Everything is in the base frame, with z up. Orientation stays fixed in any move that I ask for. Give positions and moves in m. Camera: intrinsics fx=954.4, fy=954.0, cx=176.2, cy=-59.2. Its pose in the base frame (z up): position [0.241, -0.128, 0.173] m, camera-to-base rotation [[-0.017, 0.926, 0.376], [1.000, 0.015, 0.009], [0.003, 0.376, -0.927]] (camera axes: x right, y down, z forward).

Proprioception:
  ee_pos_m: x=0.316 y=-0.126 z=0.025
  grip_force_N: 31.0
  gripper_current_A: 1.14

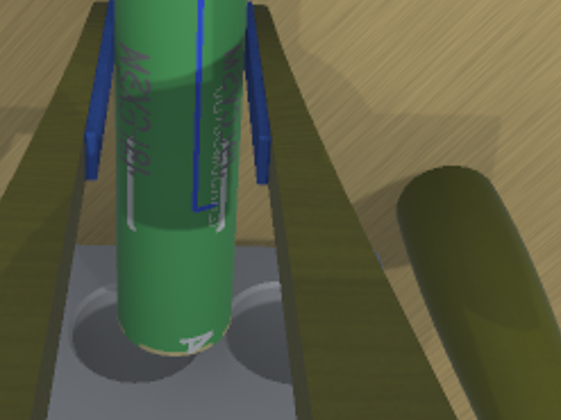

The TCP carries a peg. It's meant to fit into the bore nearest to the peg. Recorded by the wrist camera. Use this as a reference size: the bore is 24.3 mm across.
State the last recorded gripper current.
1.14 A

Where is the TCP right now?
x=0.316 y=-0.126 z=0.025
